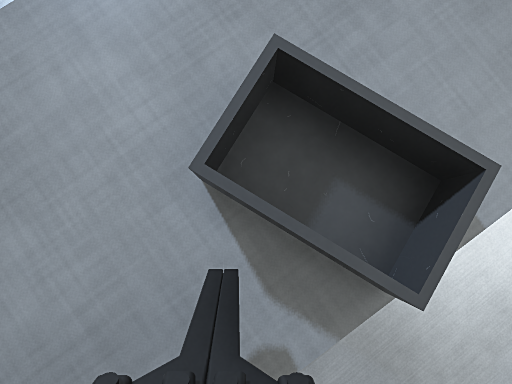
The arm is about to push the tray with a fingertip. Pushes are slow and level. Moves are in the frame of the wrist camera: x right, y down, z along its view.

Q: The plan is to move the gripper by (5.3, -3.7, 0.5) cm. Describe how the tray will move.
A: It slides, and turns counterclockwise by about 25° (seen from above).

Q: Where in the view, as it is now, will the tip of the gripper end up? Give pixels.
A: (364, 190)

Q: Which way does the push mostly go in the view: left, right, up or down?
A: right

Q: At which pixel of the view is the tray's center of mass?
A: (332, 175)

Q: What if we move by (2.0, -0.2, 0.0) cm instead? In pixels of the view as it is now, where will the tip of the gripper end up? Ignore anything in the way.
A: (279, 283)

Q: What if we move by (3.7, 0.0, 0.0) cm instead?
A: (324, 290)

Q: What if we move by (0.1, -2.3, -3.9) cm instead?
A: (212, 244)

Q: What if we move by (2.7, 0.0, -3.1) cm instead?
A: (310, 321)
